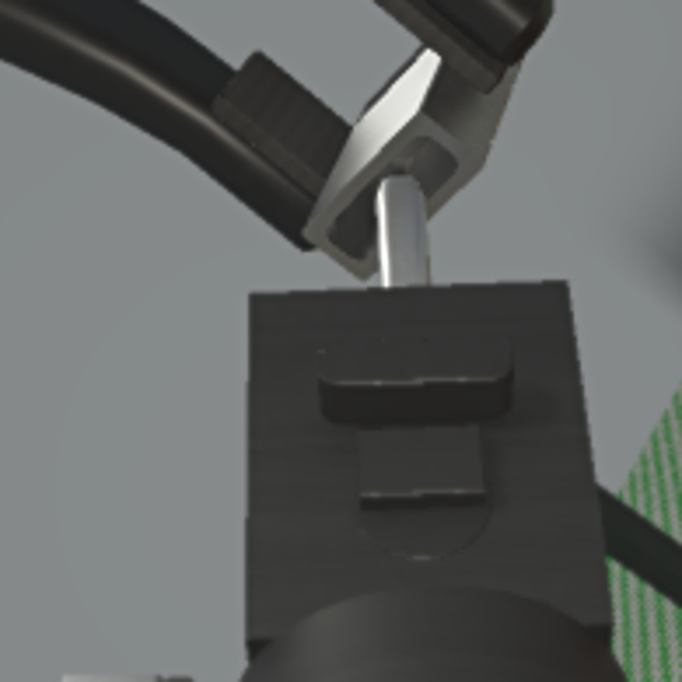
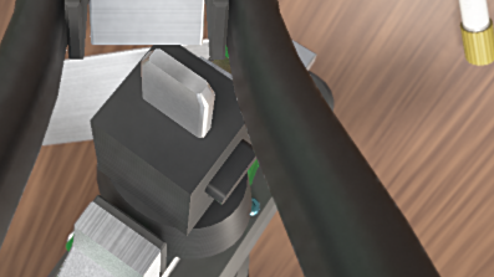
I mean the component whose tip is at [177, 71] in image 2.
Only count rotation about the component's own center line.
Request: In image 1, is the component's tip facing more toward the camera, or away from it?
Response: Away
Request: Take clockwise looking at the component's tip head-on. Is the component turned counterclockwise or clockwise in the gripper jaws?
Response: Clockwise
